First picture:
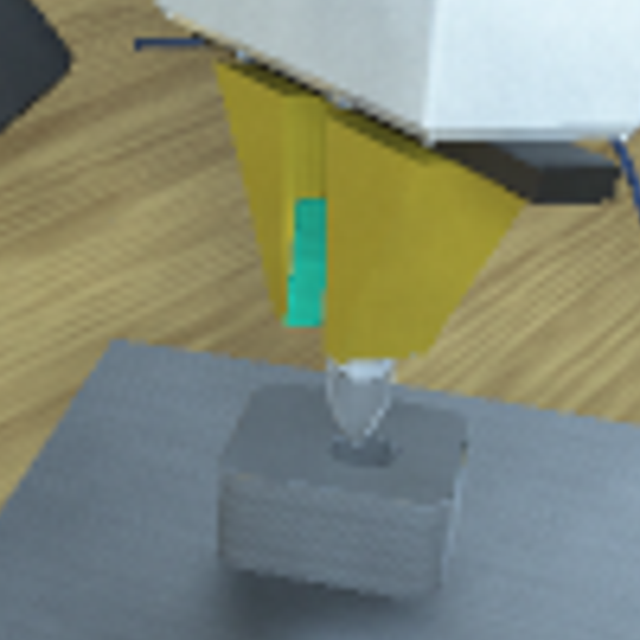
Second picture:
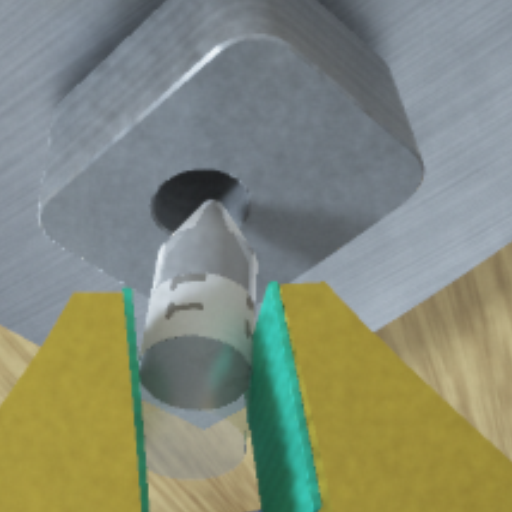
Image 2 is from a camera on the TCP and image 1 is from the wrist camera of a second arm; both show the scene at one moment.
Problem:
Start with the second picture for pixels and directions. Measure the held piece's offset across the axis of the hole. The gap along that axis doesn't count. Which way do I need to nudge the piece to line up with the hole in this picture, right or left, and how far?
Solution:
Left, 1.5 mm

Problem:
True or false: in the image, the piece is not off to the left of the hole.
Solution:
True

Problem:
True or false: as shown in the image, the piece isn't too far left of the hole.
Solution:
True

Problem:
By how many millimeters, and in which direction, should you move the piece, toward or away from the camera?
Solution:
0.9 mm away from the camera

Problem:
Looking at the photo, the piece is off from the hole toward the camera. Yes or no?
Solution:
Yes

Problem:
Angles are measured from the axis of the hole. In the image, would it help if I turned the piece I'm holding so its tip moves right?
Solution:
No

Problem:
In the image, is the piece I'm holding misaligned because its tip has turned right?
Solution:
Yes

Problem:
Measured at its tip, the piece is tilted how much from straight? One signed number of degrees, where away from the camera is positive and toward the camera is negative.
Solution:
+6.5°
